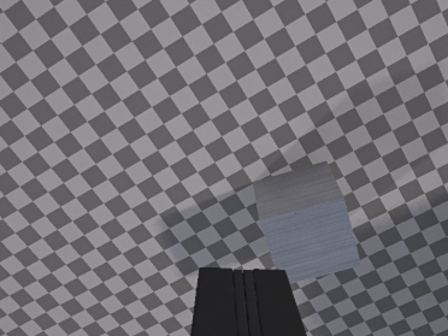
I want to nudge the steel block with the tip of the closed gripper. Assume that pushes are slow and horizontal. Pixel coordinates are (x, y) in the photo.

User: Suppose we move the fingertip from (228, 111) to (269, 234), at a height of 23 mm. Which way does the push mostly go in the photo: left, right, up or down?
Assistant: down

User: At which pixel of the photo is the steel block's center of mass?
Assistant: (304, 221)

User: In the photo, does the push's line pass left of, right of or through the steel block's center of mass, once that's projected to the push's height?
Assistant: Left of it

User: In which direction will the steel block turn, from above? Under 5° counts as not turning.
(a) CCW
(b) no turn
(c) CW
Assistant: a
